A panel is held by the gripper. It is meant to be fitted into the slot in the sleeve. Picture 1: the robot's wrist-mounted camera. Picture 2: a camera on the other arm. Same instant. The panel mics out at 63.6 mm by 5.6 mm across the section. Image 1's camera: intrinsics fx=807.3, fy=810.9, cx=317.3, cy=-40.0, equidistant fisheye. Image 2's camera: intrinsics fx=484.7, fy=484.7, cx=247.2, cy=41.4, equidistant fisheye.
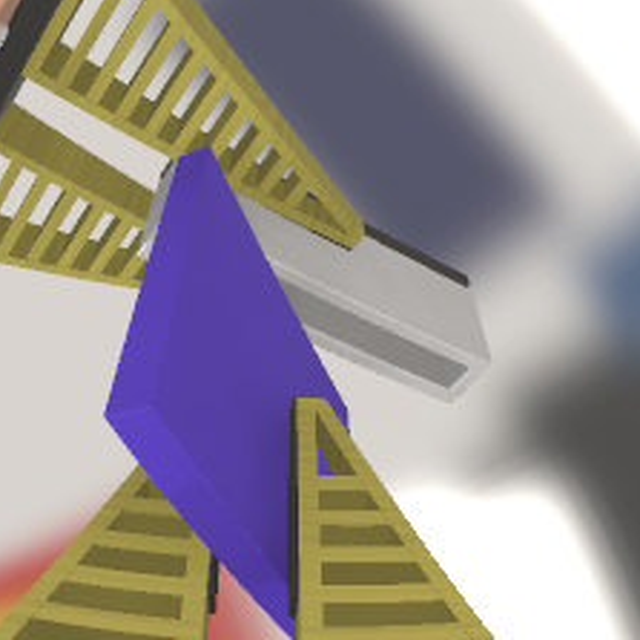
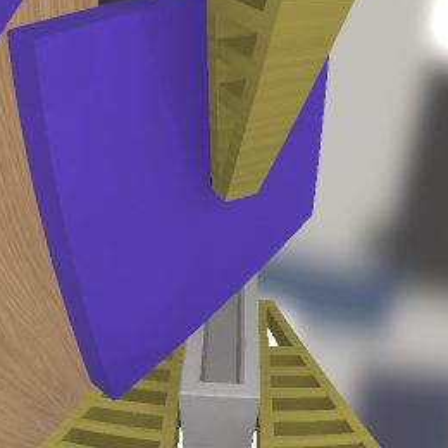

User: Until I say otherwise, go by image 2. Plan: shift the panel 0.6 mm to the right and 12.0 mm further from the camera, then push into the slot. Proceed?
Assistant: No. Turn the panel 35 degrees anticlockwise, as seen from its tail end. Then make that move, and guide it straight in.
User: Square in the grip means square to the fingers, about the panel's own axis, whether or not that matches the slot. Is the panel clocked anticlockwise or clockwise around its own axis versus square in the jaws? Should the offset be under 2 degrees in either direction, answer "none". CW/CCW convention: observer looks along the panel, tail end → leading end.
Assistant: anticlockwise
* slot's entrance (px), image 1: (324, 319)
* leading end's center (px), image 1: (270, 297)
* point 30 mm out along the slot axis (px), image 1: (329, 440)
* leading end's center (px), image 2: (221, 290)
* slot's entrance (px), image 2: (226, 258)
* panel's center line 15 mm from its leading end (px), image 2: (221, 234)
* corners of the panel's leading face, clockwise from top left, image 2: (91, 382), (292, 207), (312, 215), (114, 402)
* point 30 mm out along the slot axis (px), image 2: (232, 139)
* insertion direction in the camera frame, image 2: [-0.06, 0.96, 0.29]
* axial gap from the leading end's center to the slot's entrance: 2.0 mm
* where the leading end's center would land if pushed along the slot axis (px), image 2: (221, 296)
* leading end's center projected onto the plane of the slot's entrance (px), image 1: (271, 290)
